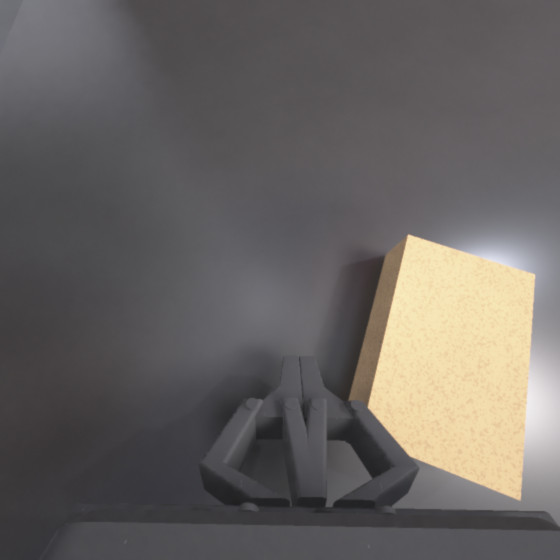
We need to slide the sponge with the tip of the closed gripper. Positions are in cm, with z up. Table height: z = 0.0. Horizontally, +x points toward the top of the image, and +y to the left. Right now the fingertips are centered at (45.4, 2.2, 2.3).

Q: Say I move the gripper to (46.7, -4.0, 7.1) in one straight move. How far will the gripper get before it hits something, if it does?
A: All the way

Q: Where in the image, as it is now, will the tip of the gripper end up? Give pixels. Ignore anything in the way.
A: (491, 335)

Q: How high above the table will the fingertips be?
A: 7.1 cm
